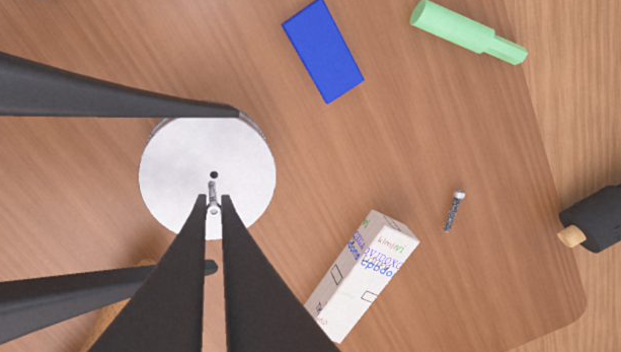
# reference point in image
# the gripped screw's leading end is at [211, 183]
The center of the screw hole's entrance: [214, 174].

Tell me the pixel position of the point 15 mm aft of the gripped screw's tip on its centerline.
[213, 204]
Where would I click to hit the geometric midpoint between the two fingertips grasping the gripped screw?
[213, 201]
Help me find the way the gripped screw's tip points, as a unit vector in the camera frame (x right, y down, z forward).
[-0.06, -0.48, 0.88]
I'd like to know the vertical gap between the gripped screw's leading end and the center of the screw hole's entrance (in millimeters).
10.8 mm
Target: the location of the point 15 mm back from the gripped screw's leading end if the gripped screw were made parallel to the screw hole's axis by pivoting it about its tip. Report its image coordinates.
[212, 202]
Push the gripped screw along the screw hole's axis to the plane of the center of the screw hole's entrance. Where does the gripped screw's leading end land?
[211, 172]
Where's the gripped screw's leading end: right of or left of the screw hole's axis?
Left
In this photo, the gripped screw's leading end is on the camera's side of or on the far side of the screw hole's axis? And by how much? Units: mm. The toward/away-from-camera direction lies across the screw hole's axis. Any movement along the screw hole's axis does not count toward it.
Camera's side, 0.9 mm
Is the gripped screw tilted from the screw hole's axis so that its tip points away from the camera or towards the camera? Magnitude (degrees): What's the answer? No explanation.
Towards, 3 deg
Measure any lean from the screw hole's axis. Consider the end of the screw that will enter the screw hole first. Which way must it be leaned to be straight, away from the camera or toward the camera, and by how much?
Away from the camera, 3°
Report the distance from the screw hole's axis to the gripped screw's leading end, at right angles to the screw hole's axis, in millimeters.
1.4 mm
